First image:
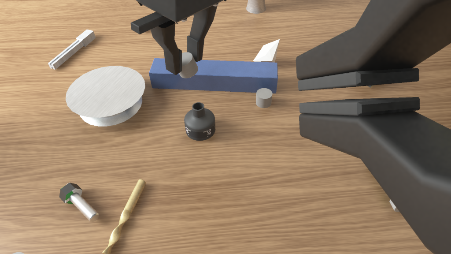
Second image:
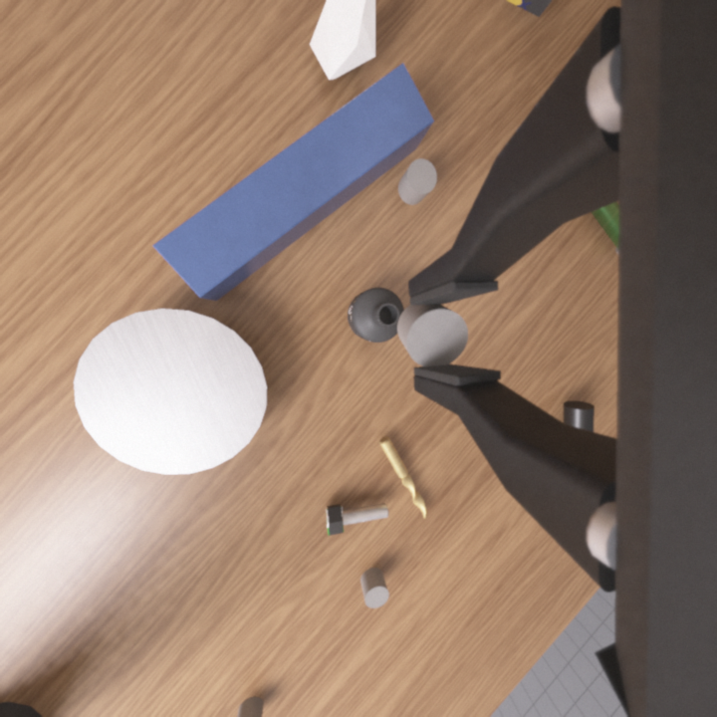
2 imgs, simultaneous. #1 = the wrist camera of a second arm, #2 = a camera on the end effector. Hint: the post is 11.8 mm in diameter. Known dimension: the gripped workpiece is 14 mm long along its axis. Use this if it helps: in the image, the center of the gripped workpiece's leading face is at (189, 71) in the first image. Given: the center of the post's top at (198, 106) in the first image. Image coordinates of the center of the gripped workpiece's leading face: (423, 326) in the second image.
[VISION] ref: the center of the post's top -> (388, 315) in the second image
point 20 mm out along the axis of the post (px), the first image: (196, 90)
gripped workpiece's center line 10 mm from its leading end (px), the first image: (184, 62)
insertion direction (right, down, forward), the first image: [0.02, 0.68, 0.74]
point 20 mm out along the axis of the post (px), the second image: (403, 314)
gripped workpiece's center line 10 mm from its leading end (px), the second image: (432, 335)
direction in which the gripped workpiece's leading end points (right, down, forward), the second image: [-0.04, -0.39, 0.92]
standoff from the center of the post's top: 44.1 mm
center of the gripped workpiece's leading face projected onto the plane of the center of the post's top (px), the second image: (383, 323)
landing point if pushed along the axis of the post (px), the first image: (193, 107)
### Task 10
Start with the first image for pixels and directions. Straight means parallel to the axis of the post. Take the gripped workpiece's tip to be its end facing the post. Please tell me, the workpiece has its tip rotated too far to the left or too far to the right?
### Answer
Too far to the right.
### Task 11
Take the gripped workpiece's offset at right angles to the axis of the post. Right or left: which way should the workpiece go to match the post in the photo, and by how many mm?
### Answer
Right, 4.7 mm
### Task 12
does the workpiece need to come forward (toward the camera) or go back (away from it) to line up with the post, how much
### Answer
back, 0.9 mm
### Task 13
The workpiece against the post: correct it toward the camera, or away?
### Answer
away
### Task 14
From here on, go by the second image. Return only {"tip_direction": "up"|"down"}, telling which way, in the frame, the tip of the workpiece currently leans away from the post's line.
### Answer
{"tip_direction": "up"}
